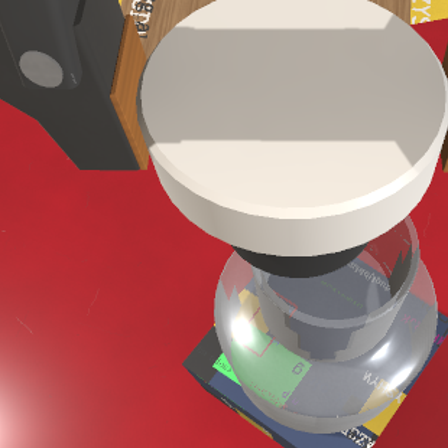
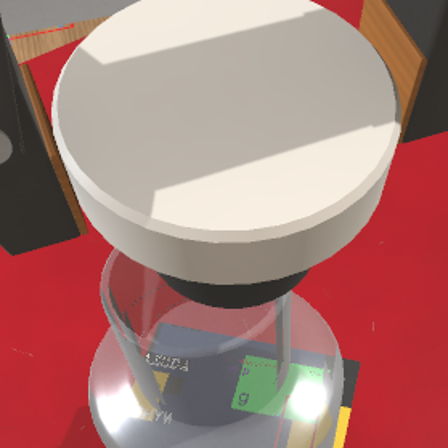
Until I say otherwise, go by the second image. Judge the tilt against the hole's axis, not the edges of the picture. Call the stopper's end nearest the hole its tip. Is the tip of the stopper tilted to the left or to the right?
The tip is tilted to the left.
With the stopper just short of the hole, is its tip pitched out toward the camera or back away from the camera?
Back away from the camera
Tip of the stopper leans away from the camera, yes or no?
Yes
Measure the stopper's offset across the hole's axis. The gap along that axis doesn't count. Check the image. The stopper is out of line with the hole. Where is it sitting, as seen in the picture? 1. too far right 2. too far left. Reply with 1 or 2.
1
